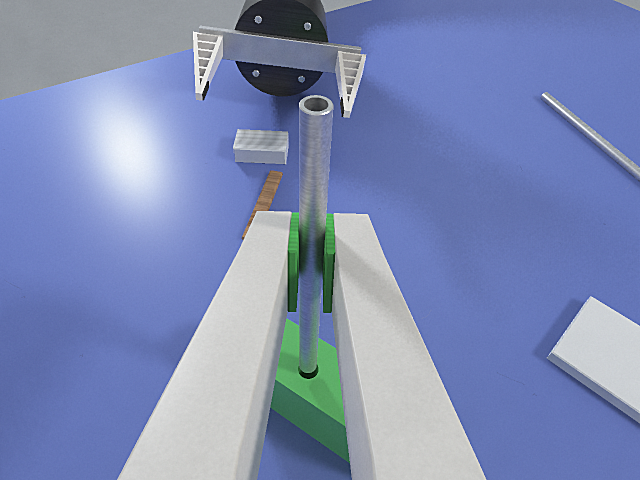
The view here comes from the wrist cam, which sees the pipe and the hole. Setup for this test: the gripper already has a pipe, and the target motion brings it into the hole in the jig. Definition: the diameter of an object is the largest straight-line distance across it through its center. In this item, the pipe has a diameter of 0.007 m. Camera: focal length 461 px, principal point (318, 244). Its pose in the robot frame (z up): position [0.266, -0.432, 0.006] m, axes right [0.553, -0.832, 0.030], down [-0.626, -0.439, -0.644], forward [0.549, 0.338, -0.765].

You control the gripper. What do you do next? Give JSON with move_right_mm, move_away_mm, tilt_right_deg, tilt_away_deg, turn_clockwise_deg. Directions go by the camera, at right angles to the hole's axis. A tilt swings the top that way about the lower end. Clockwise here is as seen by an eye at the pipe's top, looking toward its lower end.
{"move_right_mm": 0.2, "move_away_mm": -0.1, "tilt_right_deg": 0, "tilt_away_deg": 0, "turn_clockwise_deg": 0}

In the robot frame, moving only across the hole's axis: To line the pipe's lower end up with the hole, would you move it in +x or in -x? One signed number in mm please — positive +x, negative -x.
0

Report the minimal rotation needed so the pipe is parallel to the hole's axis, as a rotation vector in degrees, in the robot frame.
[0, 0, 0]

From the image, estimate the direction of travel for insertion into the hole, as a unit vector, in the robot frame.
[0.00, 0.00, -1.00]

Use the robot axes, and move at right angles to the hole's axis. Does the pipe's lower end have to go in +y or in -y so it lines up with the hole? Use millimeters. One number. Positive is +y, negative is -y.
0

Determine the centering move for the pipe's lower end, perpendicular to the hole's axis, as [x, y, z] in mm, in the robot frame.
[0.0, -0.3, 0.0]
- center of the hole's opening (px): (308, 369)
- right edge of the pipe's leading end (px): (316, 365)
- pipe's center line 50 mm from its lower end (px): (310, 294)
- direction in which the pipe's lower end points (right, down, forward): [-0.03, 0.64, 0.77]
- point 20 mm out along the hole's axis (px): (309, 345)
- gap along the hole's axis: 4 mm
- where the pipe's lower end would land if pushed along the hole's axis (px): (307, 368)
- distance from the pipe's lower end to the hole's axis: 0 mm
